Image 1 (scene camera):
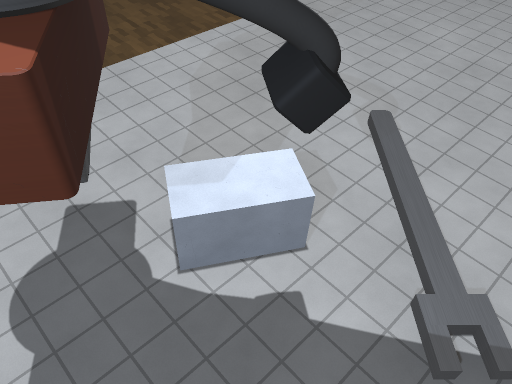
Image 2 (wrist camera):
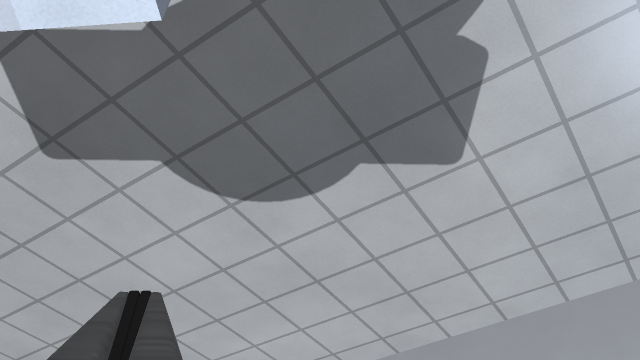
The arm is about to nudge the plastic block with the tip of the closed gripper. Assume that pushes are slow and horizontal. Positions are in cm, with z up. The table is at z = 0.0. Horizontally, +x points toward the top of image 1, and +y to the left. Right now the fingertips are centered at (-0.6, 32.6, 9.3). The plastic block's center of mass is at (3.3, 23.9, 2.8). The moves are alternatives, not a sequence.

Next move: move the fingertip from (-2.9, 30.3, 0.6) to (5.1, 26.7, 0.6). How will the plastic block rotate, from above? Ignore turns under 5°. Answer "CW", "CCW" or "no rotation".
CW

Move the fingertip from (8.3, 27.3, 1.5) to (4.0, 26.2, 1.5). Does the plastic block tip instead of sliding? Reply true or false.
false

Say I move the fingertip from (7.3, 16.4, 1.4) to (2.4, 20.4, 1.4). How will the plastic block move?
It slides, and turns clockwise by about 15° (seen from above).

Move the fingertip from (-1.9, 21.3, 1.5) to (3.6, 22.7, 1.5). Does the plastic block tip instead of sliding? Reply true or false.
false

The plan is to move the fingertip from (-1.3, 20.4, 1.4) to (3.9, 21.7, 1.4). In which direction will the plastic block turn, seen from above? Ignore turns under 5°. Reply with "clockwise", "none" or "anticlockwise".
anticlockwise

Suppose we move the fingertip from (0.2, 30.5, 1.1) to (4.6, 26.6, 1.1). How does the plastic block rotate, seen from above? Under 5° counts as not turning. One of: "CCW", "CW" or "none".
CW
